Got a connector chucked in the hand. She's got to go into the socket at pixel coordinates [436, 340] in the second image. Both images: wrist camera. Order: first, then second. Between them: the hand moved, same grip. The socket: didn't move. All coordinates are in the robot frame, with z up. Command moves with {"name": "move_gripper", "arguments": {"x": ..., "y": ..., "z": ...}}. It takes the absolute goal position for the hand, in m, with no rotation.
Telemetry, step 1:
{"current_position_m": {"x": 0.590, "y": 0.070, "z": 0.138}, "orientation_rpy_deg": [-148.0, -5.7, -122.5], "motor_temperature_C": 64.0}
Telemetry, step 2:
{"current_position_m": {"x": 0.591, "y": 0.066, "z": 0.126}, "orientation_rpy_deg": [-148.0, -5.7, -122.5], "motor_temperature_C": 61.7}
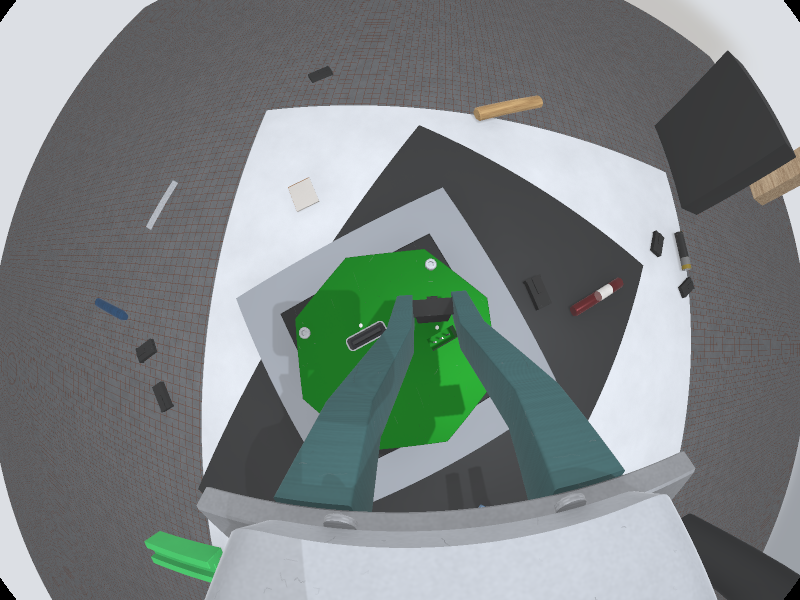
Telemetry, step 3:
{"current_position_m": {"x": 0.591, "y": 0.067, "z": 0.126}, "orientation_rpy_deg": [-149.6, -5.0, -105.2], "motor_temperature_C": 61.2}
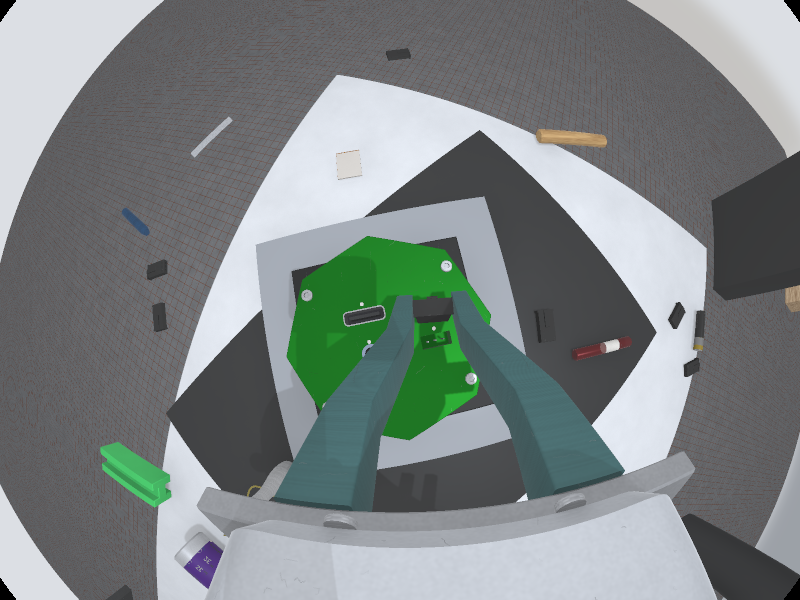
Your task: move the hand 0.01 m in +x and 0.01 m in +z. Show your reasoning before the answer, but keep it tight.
Now at {"x": 0.591, "y": 0.067, "z": 0.126}
Move by {"x": 0.010, "y": 0.000, "z": 0.010}
x: 0.591 + 0.010 = 0.601
y: 0.067 + 0.000 = 0.067
z: 0.126 + 0.010 = 0.136
=> {"name": "move_gripper", "arguments": {"x": 0.601, "y": 0.067, "z": 0.136}}

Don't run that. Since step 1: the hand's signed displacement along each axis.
{"x": 0.001, "y": -0.003, "z": -0.012}
